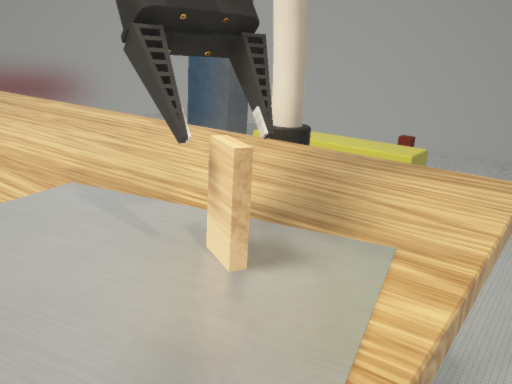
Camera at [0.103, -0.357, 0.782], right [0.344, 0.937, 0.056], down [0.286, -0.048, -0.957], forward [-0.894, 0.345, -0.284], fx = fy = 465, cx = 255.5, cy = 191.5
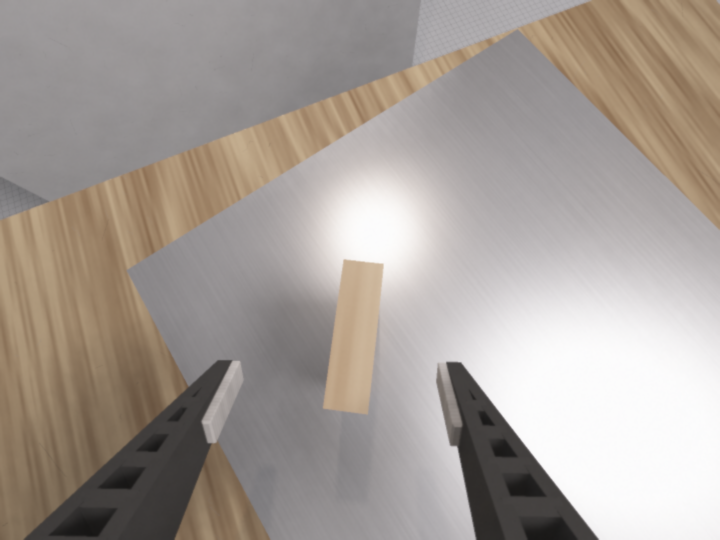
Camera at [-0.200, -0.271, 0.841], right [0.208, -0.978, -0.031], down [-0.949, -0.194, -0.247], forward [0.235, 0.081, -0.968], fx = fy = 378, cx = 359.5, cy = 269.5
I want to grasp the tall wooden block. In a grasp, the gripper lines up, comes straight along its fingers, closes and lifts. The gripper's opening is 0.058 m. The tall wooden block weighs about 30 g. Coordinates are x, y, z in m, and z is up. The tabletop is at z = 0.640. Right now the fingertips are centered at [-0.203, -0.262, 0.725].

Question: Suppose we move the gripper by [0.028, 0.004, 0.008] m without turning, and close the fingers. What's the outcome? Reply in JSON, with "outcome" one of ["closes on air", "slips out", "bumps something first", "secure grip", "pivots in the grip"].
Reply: {"outcome": "closes on air"}

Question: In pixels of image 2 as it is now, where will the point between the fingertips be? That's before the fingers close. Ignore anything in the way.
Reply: [345, 273]

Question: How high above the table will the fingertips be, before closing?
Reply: 0.092 m
